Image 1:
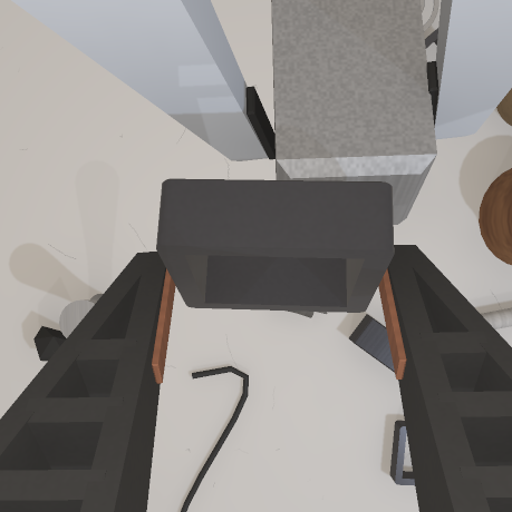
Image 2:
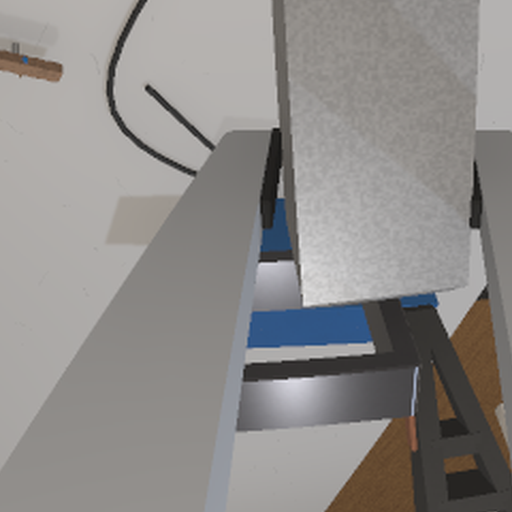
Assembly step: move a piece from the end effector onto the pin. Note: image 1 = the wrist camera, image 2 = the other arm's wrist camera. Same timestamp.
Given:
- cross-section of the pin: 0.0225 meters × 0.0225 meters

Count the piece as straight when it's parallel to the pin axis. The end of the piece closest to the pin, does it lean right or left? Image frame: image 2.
It leans right.

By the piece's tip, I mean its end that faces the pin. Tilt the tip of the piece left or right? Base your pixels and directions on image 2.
Left

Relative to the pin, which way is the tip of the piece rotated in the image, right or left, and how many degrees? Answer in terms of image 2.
Right, 3 degrees

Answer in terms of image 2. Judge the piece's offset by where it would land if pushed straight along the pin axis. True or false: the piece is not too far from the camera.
True

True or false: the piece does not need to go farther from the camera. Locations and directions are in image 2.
False

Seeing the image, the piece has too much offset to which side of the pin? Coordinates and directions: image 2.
The left
